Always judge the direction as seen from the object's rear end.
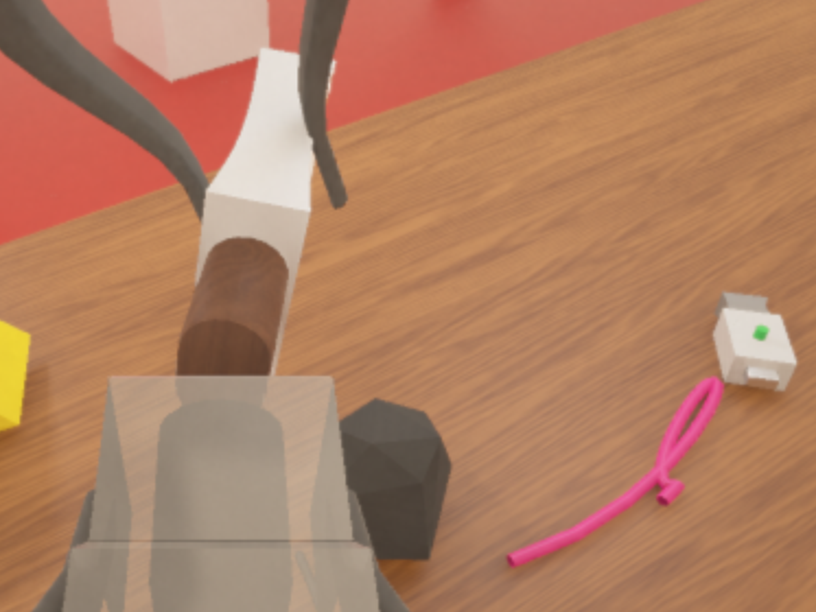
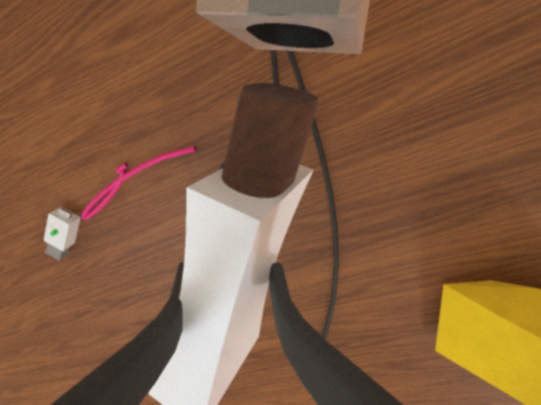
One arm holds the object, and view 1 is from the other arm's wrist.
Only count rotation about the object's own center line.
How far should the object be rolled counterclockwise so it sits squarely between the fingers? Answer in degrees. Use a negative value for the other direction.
-28
